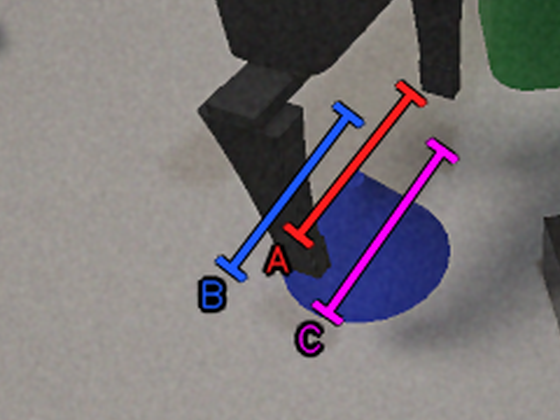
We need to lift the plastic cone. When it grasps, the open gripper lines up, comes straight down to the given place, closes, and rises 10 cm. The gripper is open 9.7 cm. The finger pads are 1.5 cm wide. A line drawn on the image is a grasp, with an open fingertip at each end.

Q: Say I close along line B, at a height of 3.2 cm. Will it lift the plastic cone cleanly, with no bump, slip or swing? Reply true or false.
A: false
